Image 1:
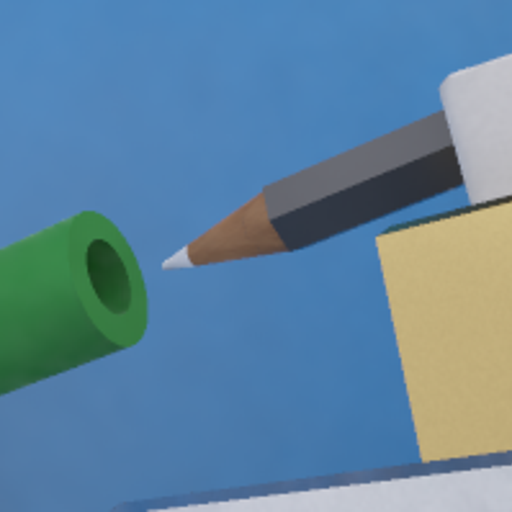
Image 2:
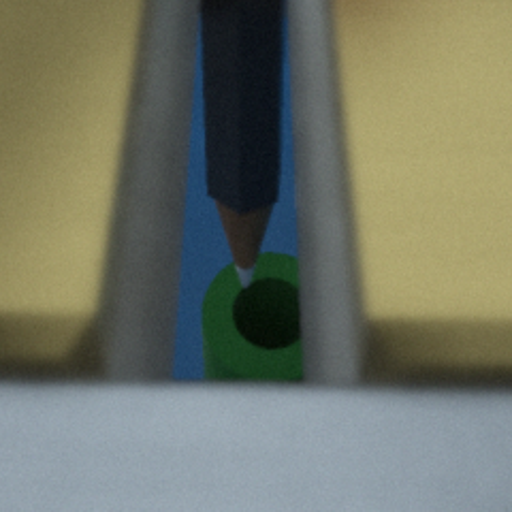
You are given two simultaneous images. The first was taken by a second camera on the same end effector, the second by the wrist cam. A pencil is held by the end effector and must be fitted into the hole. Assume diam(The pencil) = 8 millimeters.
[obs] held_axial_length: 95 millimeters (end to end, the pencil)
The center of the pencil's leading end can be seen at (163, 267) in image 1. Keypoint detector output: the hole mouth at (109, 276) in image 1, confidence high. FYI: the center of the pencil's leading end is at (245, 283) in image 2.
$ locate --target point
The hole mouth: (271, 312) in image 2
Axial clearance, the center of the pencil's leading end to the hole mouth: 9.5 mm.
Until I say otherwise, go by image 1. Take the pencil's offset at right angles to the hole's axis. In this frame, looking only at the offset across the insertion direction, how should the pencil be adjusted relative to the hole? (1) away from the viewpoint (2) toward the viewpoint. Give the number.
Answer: 1

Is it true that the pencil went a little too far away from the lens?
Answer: No

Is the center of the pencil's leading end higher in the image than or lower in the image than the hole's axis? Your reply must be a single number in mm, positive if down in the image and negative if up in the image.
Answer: +1

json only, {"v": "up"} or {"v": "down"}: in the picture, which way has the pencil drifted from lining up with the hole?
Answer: {"v": "down"}
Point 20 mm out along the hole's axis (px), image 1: (250, 216)
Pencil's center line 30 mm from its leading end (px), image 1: (407, 166)
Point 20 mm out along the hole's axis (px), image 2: (273, 191)
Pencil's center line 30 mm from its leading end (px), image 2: (244, 68)
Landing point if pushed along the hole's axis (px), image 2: (245, 337)
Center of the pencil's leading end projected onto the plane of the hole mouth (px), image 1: (97, 294)

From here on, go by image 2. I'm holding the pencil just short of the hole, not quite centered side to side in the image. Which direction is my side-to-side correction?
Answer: Rightward.

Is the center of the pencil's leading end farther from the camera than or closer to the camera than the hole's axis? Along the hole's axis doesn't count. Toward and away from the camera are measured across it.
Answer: Closer

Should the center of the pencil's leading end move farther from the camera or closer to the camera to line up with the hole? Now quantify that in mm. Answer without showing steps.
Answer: Farther, 3 mm
